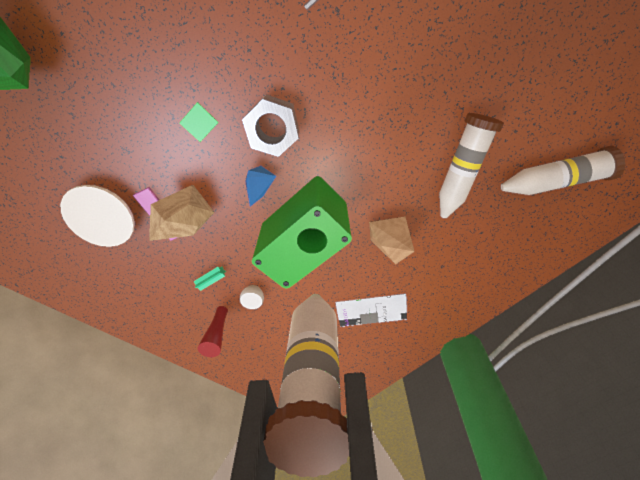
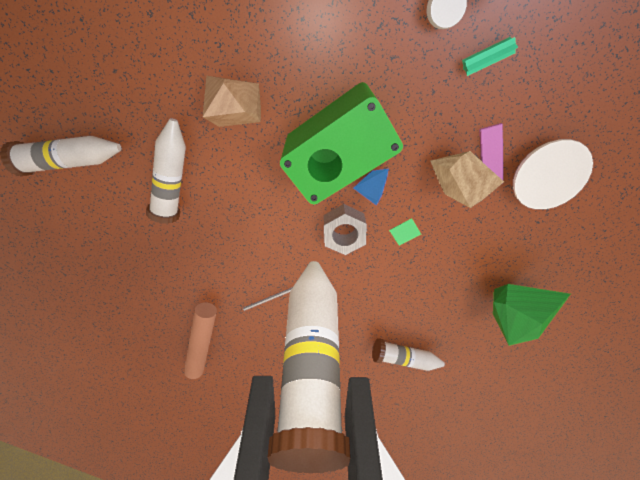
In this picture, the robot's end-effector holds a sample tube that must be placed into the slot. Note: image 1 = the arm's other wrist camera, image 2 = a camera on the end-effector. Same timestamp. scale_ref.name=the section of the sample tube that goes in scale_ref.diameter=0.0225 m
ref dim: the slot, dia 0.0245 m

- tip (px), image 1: (315,298)
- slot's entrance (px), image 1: (312,241)
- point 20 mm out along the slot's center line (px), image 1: (311,255)
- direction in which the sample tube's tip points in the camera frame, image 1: [0.02, -0.38, 0.92]
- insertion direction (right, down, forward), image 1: [0.00, -0.54, 0.84]
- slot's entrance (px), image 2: (325,166)
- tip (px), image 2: (314,264)
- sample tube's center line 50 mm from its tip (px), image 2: (311,354)
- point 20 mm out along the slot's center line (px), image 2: (325,177)
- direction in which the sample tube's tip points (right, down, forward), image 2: [0.01, -0.68, 0.73]
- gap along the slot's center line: 89 mm
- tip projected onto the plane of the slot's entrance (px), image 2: (315,191)
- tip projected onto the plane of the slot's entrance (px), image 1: (316,218)
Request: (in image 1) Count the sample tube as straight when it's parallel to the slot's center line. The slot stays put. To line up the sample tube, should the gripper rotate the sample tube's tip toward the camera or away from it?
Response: Rotate the tip 10° toward the camera.
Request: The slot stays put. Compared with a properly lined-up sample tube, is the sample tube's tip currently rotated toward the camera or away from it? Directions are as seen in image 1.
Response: The tip is rotated 10° away from the camera.
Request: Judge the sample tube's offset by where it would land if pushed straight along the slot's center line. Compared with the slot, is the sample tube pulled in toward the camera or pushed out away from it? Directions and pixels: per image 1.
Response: Pulled in
